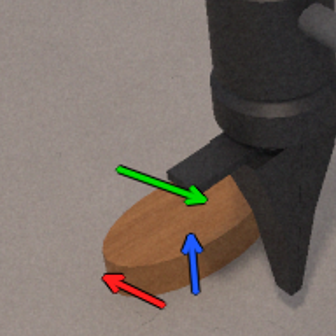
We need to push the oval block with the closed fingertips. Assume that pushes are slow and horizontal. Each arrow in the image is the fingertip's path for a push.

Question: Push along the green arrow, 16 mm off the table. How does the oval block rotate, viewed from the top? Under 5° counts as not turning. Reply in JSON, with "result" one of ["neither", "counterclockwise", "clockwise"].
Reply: {"result": "clockwise"}
